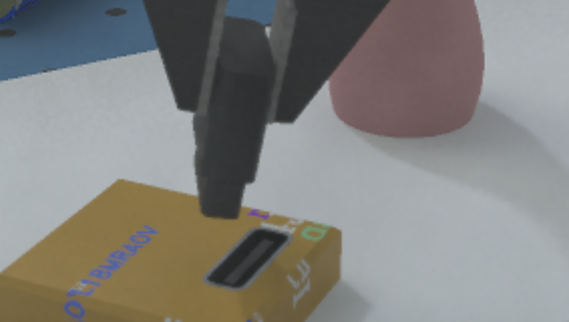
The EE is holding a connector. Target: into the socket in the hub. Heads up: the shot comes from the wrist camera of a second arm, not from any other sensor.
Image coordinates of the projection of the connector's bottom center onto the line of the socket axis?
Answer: (247, 195)
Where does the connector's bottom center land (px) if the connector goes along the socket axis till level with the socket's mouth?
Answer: (217, 250)
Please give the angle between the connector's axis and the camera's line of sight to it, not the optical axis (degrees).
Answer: 61°
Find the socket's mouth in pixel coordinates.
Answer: (249, 257)
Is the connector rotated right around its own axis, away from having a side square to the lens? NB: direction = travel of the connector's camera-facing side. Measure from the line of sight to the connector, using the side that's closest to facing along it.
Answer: yes
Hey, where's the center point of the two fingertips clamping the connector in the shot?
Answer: (232, 106)
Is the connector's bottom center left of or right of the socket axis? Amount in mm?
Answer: left, 6.2 mm
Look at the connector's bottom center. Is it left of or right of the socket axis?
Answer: left
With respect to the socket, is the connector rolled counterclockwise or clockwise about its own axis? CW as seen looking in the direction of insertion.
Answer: counterclockwise
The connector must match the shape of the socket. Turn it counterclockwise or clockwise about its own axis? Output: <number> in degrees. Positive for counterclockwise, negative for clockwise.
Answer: -32
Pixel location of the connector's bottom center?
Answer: (215, 188)
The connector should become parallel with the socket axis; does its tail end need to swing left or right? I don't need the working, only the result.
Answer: left
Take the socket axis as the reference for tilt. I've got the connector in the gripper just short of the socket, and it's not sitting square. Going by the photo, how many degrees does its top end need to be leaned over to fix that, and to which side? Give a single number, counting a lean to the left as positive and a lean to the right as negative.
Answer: 11°
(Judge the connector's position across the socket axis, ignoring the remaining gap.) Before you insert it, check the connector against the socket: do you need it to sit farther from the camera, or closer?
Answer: Closer
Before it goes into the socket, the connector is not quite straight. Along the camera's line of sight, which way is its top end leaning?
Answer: Toward the camera
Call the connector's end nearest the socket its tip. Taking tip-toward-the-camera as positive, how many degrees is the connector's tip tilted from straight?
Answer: -2 degrees
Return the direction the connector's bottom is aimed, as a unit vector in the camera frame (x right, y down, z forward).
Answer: [-0.21, 0.82, 0.53]
